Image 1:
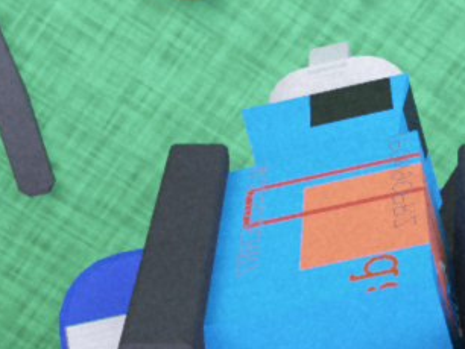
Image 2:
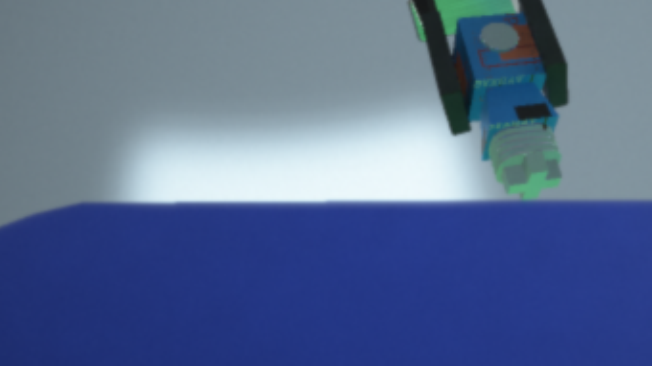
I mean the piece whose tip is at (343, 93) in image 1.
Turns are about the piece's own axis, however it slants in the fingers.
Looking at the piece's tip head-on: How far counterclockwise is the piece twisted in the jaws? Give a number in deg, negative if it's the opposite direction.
-14
